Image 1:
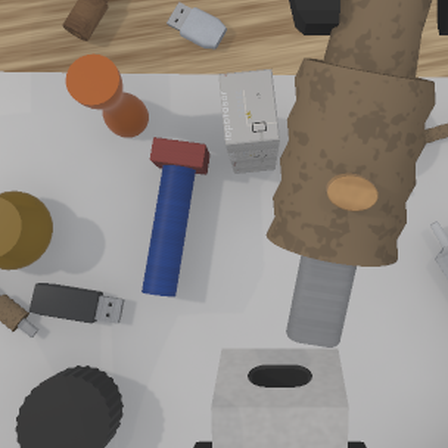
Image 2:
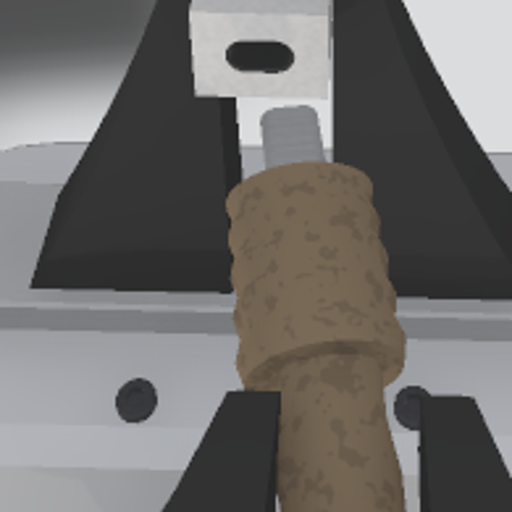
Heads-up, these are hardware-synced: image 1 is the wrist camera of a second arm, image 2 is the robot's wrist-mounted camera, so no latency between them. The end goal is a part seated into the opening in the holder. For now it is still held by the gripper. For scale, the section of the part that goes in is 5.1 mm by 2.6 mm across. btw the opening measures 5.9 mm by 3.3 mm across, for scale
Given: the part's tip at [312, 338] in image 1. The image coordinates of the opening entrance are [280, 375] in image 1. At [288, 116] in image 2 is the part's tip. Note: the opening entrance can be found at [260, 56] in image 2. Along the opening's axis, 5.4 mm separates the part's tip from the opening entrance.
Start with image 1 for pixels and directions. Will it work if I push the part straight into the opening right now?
Not yet. Tilt the part's rear end 10° left, pivoting on its leading end. Move the part 3 mm left and 2 mm away from the camera. Then slide it straight in.
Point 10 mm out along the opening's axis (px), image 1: [280, 282]
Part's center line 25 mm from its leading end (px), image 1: [368, 72]
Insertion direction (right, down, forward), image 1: [0.00, 0.97, 0.23]
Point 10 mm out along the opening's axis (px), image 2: [248, 134]
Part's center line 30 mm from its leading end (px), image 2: [334, 443]
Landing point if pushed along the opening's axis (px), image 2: [293, 76]
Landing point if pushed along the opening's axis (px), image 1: [311, 389]
